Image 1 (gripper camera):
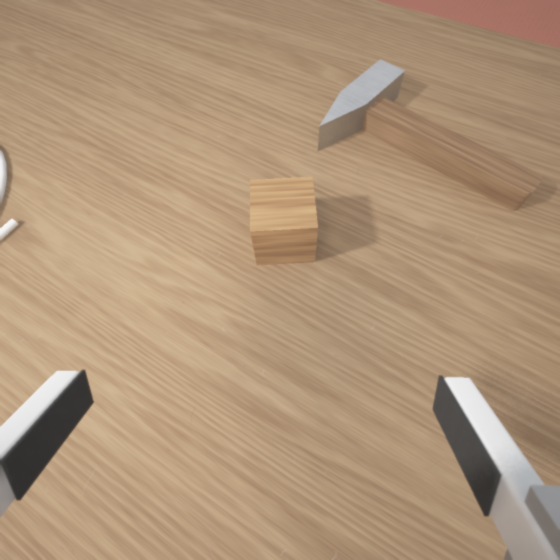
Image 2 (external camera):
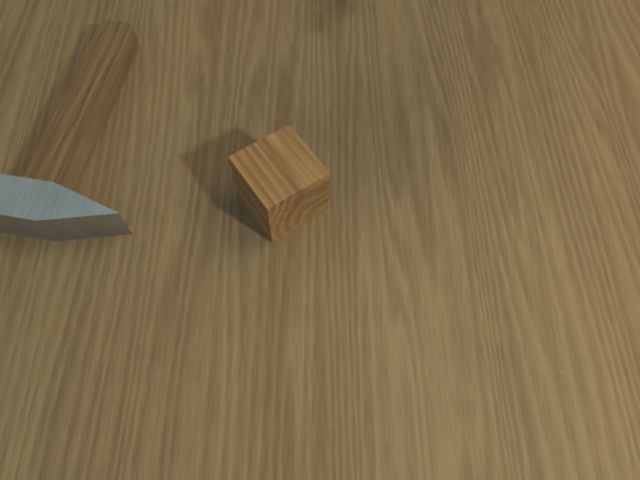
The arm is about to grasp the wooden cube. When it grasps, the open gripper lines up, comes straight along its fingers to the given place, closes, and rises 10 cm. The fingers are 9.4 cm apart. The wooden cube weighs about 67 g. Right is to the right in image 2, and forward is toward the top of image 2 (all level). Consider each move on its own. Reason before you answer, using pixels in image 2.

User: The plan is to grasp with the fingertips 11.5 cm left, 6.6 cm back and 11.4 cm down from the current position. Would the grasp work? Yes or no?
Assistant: Open fingertips: (271, 105) and (342, 204)
Their height above the table: 4.3 cm
Way in: clear.
The fingers overlap it by 0.6 cm from their tips.
Width at the pads: 4.8 cm
Once gripped, the pads press on it head-on.
Weight: about 67 g
Center of mass: (280, 184)
The pads can hold that.
Answer: Yes

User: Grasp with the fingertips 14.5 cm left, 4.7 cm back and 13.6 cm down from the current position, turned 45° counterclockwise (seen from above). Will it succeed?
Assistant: Open fingertips: (204, 135) and (327, 162)
Their height above the table: 2.0 cm
Way in: clear.
The fingers overlap it by 1.1 cm from their tips.
They only catch its edge, so the first finger pushes it aside.
Answer: No.

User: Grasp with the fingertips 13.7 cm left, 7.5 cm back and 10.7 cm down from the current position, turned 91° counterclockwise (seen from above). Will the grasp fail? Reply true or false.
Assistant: Open fingertips: (206, 189) and (330, 127)
Their height above the table: 5.0 cm
Way in: clear.
The fingers overlap it by 0.5 cm from their tips.
Width at the pads: 4.8 cm
Once gripped, the pads press on it about 5° from head-on.
Weight: about 67 g
Center of mass: (280, 184)
The pads can hold that.
Answer: false

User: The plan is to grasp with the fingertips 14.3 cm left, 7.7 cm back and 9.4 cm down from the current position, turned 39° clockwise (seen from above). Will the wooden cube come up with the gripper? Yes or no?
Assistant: Open fingertips: (245, 212) and (274, 92)
Their height above the table: 6.2 cm
Way in: clear.
Between the pads: nothing. They close 1.3 cm to the side of it.
Answer: No

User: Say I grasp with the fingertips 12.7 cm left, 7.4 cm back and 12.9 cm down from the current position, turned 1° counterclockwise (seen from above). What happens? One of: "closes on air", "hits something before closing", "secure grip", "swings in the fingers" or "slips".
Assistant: Open fingertips: (256, 128) and (324, 225)
Their height above the table: 2.8 cm
Way in: clear.
The fingers overlap it by 2.6 cm from their tips.
Width at the pads: 4.8 cm
Once gripped, the pads press on it head-on.
Weight: about 67 g
Center of mass: (280, 184)
The pads can hold that.
Answer: secure grip
